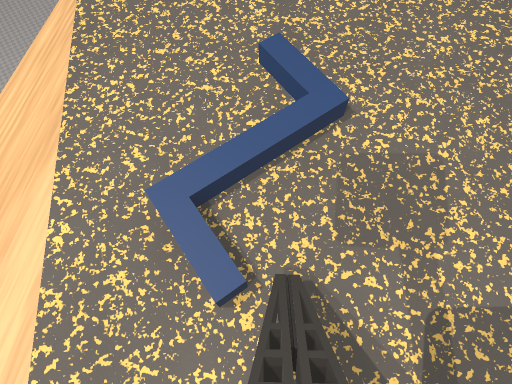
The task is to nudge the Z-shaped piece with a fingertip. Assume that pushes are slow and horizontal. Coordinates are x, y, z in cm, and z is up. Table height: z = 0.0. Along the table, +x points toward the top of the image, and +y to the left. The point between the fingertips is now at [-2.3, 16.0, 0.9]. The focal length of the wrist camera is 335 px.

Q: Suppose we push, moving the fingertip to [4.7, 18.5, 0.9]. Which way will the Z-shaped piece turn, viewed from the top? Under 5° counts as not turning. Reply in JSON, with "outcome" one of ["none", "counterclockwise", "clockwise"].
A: {"outcome": "clockwise"}

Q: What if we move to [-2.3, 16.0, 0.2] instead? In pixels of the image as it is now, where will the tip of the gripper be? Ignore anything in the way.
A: [285, 288]

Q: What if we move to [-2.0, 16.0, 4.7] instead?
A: [294, 255]

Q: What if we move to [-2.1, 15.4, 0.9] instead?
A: [300, 281]
